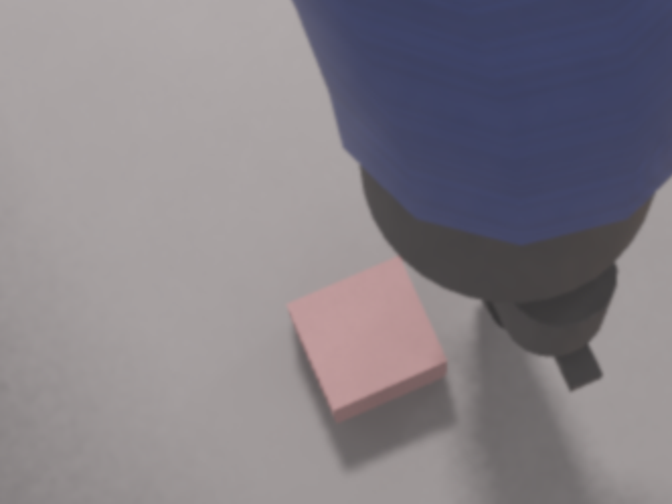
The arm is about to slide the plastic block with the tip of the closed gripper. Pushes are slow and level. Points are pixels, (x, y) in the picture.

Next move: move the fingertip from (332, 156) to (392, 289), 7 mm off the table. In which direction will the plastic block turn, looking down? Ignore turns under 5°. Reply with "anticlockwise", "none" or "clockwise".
clockwise
